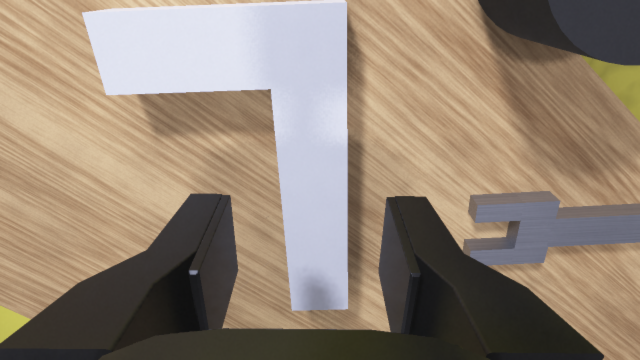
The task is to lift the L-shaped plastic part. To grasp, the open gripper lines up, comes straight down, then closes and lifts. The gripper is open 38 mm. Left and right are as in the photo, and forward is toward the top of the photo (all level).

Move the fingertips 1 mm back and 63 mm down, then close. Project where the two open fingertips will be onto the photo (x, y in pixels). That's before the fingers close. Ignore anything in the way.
(266, 145) and (359, 147)

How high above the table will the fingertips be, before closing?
11 mm

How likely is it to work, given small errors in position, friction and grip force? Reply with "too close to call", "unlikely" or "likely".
likely

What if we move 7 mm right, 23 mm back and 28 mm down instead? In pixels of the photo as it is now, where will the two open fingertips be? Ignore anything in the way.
(278, 240) and (386, 241)

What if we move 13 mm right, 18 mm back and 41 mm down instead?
(295, 210) and (397, 212)

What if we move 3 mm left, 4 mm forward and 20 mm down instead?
(234, 183) and (361, 185)

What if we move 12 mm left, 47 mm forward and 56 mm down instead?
(218, 17) and (332, 19)

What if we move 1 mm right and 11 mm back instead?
(242, 266) and (382, 268)

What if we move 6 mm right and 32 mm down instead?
(271, 177) and (385, 179)

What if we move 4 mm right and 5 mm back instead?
(251, 249) and (395, 250)

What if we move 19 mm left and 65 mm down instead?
(217, 141) and (311, 142)
